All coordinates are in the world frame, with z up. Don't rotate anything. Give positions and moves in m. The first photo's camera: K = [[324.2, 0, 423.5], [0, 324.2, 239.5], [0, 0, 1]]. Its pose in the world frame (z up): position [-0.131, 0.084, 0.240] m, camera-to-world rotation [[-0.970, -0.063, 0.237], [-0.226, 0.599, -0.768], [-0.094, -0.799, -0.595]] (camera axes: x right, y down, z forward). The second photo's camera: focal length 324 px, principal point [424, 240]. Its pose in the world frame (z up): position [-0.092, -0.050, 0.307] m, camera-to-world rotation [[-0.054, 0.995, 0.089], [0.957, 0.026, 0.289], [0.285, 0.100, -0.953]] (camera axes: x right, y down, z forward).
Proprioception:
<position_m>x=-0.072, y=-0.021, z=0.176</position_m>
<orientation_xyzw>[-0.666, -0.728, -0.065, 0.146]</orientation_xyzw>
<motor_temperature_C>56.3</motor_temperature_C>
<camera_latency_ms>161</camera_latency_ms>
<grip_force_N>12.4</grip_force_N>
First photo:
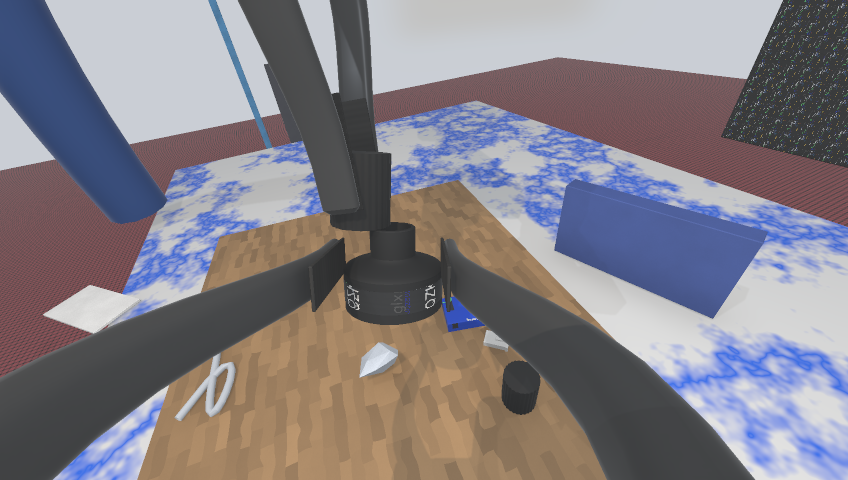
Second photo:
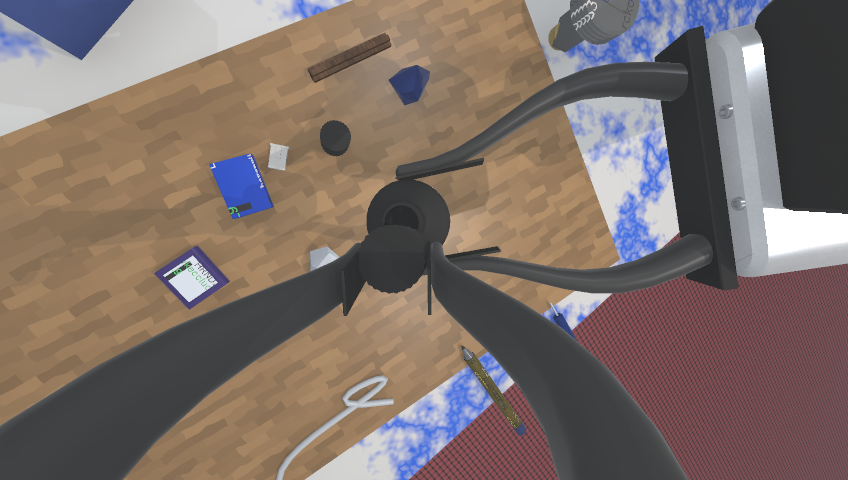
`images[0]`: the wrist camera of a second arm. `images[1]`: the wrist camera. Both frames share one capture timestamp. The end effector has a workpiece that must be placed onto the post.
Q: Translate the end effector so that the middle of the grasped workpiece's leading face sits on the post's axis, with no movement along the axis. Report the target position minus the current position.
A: x=-0.013, y=-0.001, z=0.000
